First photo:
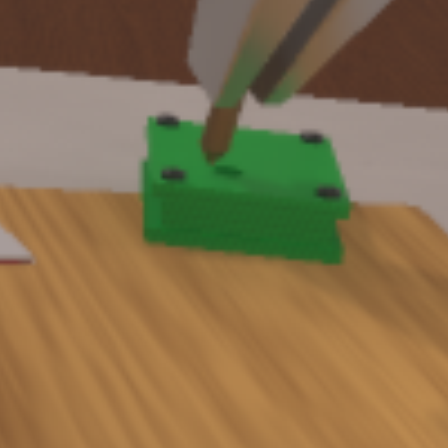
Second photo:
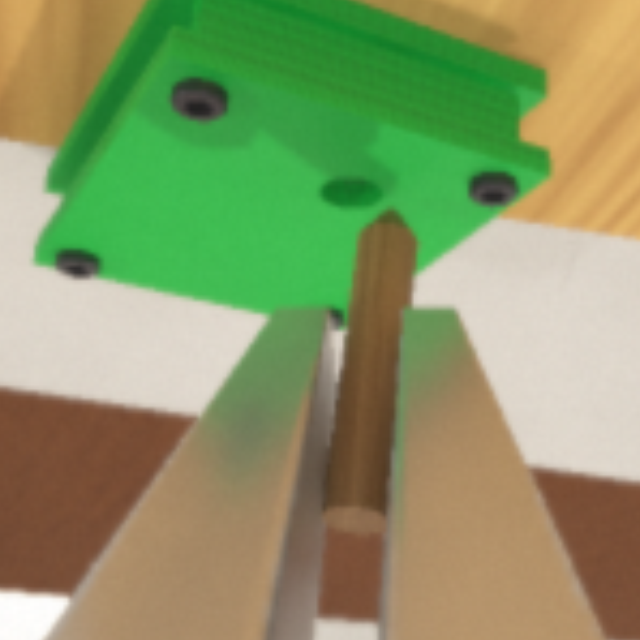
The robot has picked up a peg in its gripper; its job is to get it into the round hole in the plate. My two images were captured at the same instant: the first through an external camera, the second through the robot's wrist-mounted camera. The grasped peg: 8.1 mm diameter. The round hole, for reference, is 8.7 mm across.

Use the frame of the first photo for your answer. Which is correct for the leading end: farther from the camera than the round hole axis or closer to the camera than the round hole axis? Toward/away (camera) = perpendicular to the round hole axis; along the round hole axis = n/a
closer
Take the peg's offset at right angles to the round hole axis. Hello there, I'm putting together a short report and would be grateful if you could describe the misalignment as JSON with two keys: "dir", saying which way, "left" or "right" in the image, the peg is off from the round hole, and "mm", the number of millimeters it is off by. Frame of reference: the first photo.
{"dir": "left", "mm": 5}
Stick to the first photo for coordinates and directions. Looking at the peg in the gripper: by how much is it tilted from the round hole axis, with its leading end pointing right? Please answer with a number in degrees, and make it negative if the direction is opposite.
-8.1
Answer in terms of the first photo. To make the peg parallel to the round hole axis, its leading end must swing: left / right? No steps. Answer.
right
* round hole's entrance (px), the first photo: (227, 171)
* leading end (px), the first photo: (209, 163)
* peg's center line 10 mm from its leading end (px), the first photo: (219, 128)
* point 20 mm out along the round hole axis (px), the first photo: (237, 98)
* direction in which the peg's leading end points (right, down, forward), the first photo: [-0.26, 0.89, 0.37]
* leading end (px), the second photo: (391, 211)
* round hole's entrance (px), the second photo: (351, 193)
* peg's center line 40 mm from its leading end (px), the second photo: (359, 485)
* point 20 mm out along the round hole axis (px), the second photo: (345, 330)
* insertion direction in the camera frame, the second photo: [0.00, -0.92, 0.40]
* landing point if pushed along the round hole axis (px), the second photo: (391, 197)
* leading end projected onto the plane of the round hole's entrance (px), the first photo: (208, 170)
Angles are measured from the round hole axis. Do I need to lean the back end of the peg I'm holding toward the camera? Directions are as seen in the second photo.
No.
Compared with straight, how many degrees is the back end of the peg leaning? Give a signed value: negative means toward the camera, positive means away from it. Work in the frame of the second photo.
-8.2°
